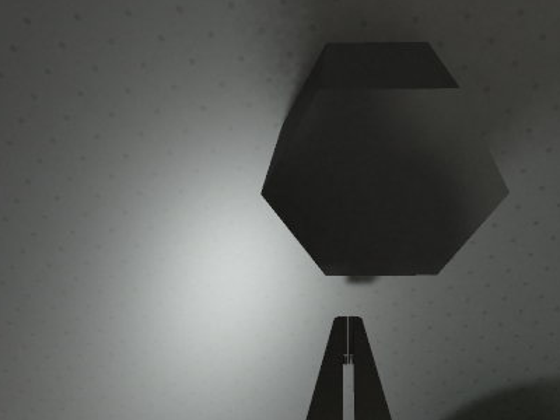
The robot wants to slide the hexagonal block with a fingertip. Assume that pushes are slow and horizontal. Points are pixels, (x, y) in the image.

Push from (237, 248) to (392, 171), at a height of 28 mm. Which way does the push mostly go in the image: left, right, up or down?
right

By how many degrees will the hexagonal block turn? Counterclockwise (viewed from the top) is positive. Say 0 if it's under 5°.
0
